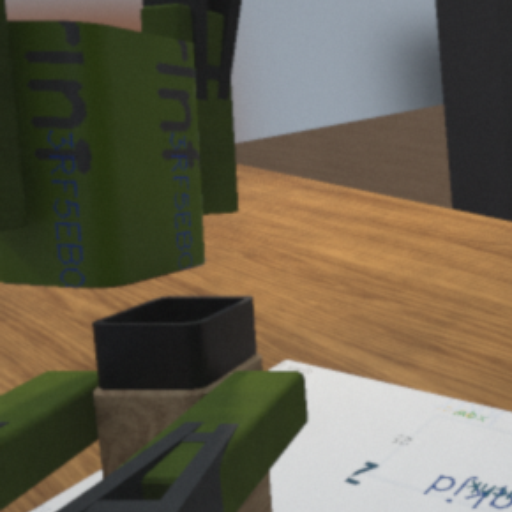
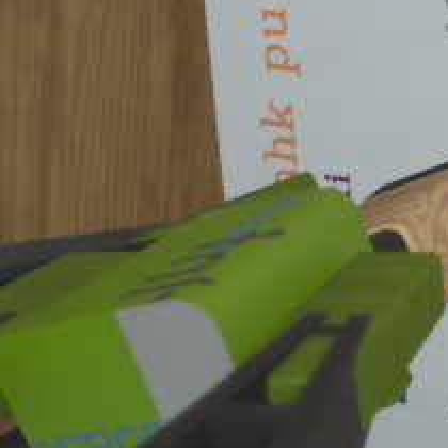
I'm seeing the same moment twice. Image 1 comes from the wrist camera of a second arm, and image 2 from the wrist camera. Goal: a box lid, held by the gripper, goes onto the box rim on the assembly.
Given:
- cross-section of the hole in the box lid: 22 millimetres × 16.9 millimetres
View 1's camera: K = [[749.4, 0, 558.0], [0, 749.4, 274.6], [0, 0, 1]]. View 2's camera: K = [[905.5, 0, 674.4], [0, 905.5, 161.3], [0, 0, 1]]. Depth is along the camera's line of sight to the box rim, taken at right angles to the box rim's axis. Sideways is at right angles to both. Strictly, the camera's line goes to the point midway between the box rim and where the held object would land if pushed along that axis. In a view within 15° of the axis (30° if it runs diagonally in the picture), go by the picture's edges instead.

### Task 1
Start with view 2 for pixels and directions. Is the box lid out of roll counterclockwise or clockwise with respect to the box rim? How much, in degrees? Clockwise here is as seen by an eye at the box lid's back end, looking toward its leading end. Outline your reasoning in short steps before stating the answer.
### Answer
Across its leading end, its midline runs from [264, 198] to [313, 327]
Matched to the box rim, that would run from [255, 201] to [321, 325]
So it's rolled about 8° clockwise
Answer: 8° clockwise
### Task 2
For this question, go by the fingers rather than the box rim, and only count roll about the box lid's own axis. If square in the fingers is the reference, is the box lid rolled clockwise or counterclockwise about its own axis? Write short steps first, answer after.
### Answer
Across its leading end, its midline runs from [264, 198] to [313, 327]
Square in the fingers, that would run from [279, 197] to [299, 328]
So it's rolled about 12° counterclockwise
Answer: Counterclockwise
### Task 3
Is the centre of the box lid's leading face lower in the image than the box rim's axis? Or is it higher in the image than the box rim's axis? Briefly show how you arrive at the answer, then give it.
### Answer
Leading end at [289, 264], box rim at [333, 317]
Gap along the axis ≈ 5.5 mm
Pushed straight on, it lands at [307, 250]
Its miss has a component of 67.6 px up in the image
Scale that way ≈ 7.12 px/mm
Offset = 67.6 / 7.12 = 9.5 mm
Answer: Higher
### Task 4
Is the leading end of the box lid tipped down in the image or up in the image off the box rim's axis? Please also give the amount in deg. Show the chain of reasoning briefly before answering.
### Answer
Leading end at [289, 264]
30 mm back along its center line: [155, 378]
If it were straight, that would be at [153, 370]
The difference has a component of 6.8 px down in the image
At about 9.9 px/mm, that's 6.8 / 9.9 = 0.7 mm
Its back end leans asin(0.7 / 30) = 1° that way, so its leading end points up in the image
Answer: 1° up
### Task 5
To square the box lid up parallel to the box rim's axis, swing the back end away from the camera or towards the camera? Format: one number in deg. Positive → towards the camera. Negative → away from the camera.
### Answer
+1
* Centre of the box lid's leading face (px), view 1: [109, 271]
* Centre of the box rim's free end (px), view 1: [178, 308]
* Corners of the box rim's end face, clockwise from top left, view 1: [84, 324], [162, 295], [257, 295], [198, 324]
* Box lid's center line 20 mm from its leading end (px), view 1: [99, 137]
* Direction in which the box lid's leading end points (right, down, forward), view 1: [-0.03, 0.98, 0.18]
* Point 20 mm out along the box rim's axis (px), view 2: [264, 386]
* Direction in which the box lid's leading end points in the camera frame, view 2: [0.06, -0.29, 0.96]
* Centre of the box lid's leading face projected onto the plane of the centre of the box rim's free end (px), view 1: [113, 307]
